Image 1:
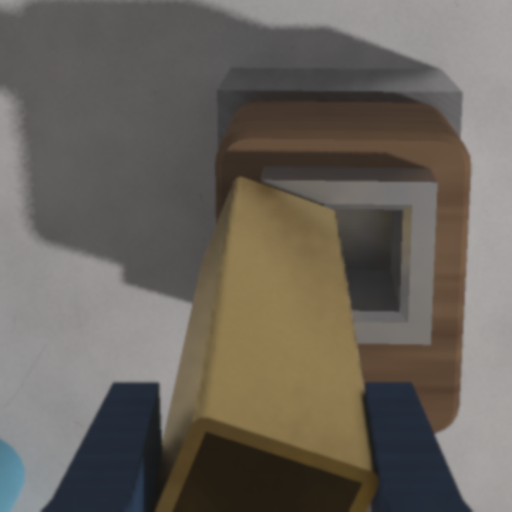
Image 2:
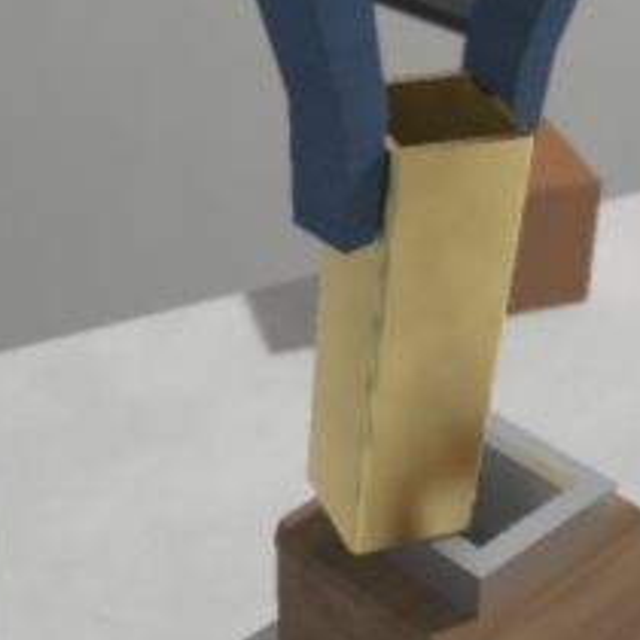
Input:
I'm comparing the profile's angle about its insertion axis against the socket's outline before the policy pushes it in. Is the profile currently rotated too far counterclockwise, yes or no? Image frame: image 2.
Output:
No.

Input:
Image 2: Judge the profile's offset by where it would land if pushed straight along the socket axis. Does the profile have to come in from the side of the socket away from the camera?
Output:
No

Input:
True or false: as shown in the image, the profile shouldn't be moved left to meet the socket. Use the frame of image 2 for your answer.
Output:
True

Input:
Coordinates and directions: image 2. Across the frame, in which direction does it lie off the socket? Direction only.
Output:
left

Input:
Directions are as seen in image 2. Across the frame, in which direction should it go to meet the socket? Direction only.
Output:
right

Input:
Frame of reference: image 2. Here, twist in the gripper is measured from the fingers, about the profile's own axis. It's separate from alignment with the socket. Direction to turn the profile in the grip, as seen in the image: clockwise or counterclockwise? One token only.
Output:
counterclockwise

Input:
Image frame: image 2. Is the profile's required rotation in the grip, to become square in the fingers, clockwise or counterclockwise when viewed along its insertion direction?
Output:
Counterclockwise

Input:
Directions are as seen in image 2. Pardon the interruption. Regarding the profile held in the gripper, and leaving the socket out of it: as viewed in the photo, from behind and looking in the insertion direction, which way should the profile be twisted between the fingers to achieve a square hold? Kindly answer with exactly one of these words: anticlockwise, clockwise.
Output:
anticlockwise

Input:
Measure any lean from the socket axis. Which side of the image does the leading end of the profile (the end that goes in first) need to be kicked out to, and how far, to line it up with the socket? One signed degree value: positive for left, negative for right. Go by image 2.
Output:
-4°
